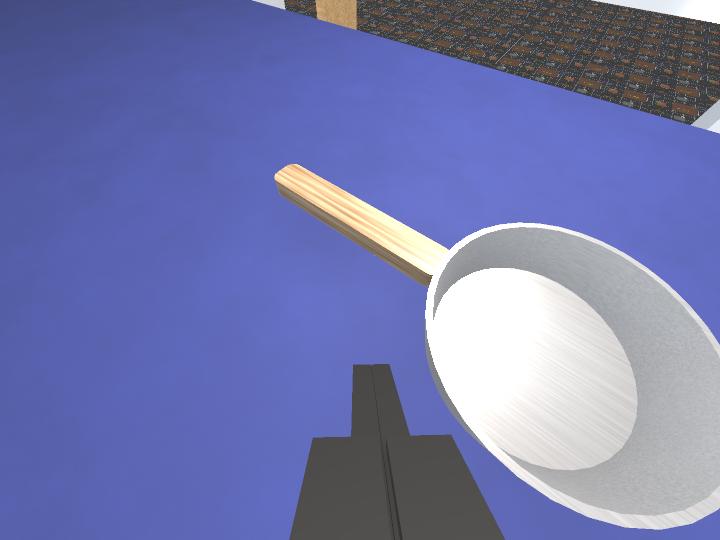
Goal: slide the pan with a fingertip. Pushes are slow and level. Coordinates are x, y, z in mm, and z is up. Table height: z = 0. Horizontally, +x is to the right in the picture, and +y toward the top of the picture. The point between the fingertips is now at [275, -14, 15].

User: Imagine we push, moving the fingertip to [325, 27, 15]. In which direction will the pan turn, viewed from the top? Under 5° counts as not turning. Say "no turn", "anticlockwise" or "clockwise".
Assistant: clockwise

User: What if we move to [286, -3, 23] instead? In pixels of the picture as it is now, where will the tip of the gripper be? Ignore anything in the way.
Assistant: [392, 350]

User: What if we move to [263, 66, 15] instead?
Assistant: [351, 249]

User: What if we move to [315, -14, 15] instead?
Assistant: [447, 376]

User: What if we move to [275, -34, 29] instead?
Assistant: [373, 419]
